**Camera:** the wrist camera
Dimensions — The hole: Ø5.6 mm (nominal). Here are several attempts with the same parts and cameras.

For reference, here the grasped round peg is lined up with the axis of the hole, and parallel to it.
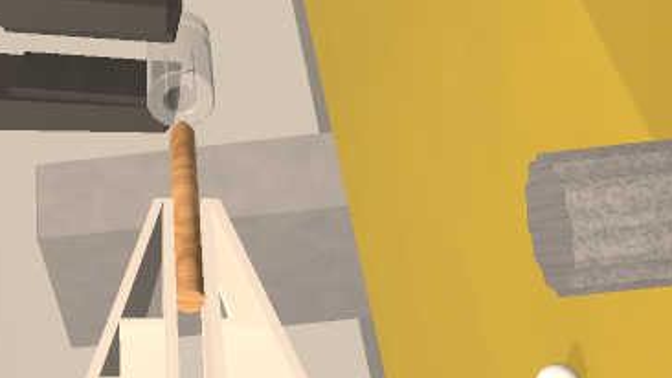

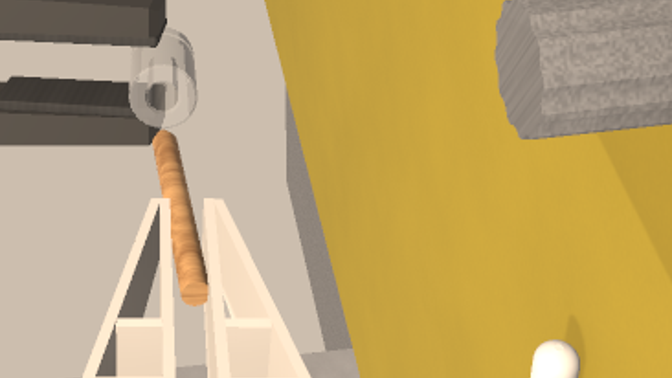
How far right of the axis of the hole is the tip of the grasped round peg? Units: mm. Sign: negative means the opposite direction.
-0.1
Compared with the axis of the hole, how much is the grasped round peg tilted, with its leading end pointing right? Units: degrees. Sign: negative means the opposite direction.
-6
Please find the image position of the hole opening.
(163, 97)

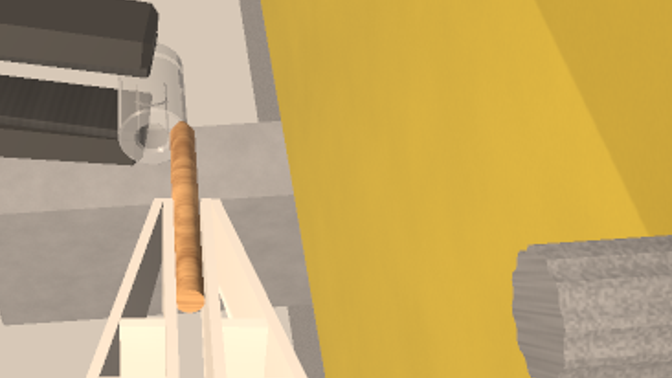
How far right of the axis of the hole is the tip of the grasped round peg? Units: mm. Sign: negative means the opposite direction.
5.2
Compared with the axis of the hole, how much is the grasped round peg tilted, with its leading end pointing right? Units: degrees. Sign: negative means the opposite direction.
1
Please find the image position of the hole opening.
(153, 138)

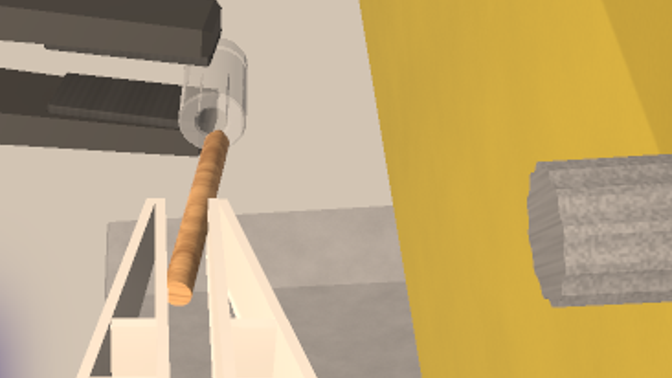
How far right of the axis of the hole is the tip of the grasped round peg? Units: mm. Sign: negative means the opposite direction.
1.4
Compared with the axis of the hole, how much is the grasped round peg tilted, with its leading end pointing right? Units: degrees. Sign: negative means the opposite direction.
6
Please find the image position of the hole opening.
(212, 122)

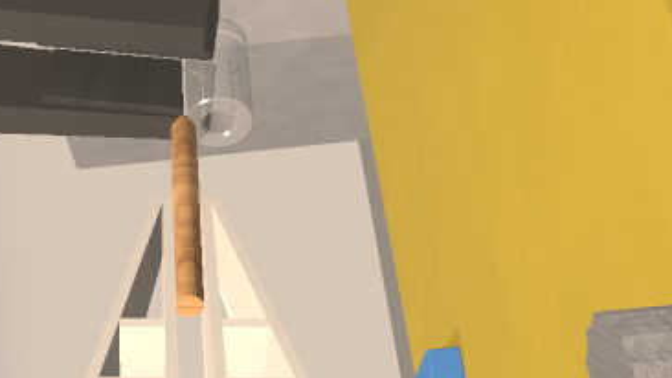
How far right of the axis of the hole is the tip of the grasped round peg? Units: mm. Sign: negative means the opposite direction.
-6.3
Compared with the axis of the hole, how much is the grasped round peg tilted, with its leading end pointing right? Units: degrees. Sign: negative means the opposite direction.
0
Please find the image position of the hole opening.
(219, 123)

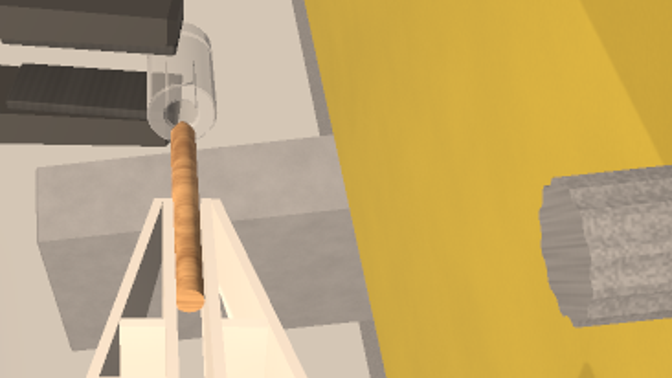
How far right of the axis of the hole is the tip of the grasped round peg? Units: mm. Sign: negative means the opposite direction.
0.0
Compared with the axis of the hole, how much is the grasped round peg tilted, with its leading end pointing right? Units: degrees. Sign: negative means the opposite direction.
0
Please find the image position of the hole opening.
(182, 114)

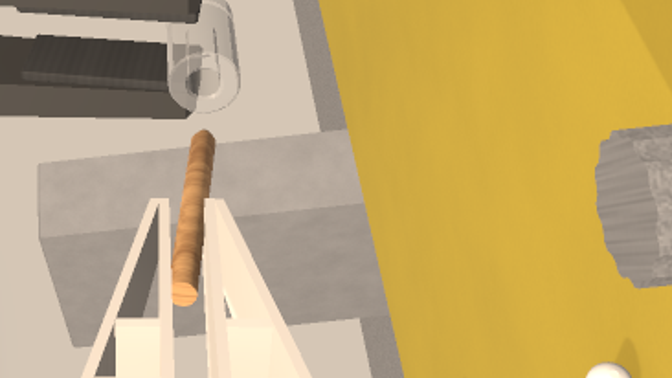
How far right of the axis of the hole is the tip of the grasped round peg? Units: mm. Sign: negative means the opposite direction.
-0.7
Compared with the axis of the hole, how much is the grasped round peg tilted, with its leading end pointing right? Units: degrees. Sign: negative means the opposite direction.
6
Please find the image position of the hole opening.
(204, 84)

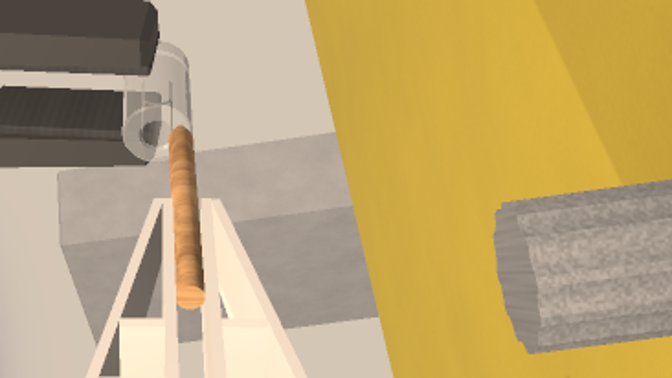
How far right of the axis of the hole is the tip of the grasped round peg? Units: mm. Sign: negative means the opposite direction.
4.1
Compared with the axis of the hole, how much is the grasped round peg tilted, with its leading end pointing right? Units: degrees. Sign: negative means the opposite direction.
-1
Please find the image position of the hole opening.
(157, 135)
